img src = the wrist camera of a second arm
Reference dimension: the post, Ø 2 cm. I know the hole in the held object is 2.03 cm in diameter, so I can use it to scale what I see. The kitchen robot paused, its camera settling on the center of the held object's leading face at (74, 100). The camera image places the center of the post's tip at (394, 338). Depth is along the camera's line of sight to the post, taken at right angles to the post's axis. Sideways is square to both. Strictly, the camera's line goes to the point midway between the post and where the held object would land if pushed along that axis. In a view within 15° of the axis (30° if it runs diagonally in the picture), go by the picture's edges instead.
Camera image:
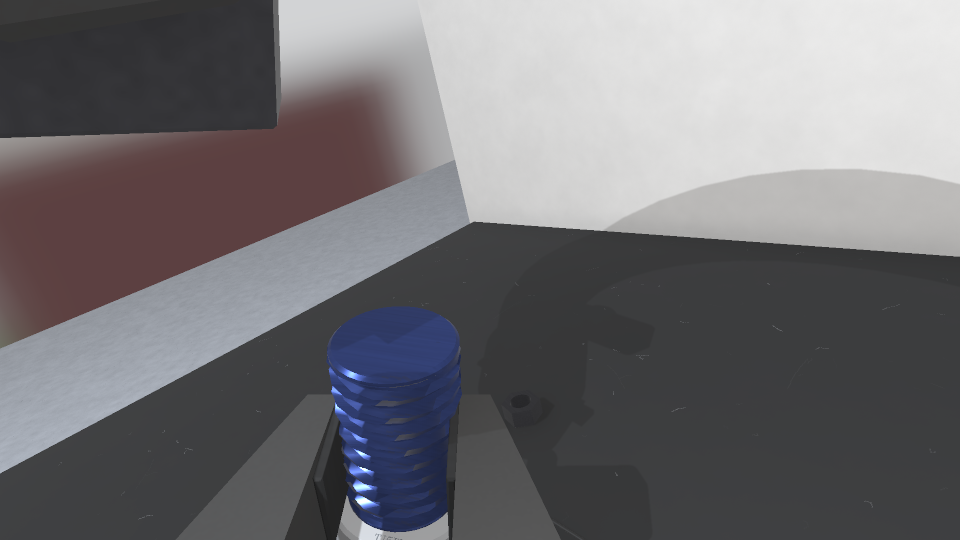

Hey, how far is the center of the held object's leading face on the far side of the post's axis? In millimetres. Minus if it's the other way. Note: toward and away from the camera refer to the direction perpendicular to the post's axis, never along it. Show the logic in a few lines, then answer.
Leading end at (74, 100), post at (394, 338)
Gap along the axis ≈ 37.4 mm
Pushed straight on, it lands at (182, 436)
Its miss has a component of 48.8 px nearer to the camera
Scale that way ≈ 4.69 px/mm
Offset = 48.8 / 4.69 = 10.4 mm
Answer: -10.4

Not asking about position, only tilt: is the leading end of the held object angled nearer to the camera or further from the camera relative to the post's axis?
nearer

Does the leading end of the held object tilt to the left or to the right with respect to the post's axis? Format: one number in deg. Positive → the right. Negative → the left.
-7
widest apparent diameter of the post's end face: 125 px
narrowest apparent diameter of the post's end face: 71 px
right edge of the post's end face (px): (452, 326)
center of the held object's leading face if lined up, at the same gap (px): (374, 68)
